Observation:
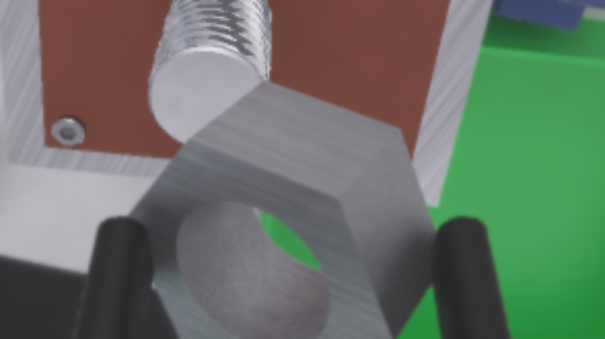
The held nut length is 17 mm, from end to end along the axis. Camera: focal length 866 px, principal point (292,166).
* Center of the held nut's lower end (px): (316,206)
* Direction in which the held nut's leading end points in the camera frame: [0.48, -0.46, 0.75]
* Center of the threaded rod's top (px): (207,101)
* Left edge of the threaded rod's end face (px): (151,97)
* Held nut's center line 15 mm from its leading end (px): (258,269)
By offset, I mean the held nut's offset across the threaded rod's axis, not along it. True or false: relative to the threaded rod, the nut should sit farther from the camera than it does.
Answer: True
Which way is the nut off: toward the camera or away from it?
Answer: Toward the camera, 2.4 mm.
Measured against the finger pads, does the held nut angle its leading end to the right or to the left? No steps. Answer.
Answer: Right
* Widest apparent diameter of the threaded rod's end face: 113 px
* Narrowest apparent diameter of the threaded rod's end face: 96 px
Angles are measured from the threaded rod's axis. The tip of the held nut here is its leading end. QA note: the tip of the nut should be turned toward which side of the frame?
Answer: Left
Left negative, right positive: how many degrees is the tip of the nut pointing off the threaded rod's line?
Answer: 29°
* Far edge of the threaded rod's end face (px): (206,148)
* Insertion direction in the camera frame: [0.00, -0.56, 0.83]
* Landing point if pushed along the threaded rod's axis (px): (311,95)
